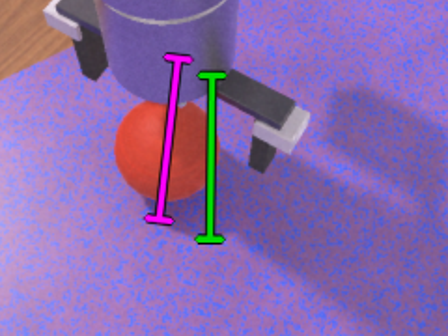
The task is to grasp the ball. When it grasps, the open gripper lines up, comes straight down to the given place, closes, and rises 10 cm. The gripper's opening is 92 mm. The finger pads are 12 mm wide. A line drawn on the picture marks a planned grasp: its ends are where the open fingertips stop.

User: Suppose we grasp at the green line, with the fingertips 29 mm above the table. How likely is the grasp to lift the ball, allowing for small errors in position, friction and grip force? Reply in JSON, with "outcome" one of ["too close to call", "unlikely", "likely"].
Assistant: {"outcome": "unlikely"}
